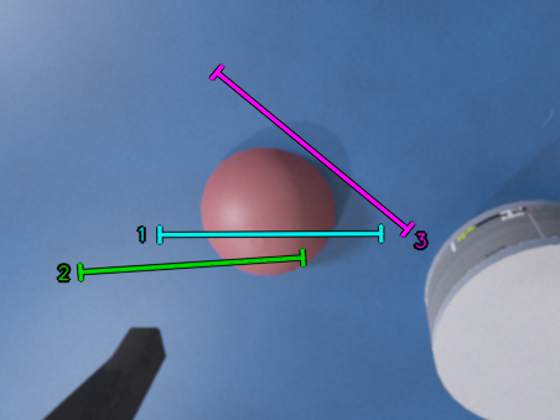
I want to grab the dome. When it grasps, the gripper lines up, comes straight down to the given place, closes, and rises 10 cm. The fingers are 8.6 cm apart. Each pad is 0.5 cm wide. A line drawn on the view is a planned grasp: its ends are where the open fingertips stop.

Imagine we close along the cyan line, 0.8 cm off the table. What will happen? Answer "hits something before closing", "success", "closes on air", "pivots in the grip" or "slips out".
success
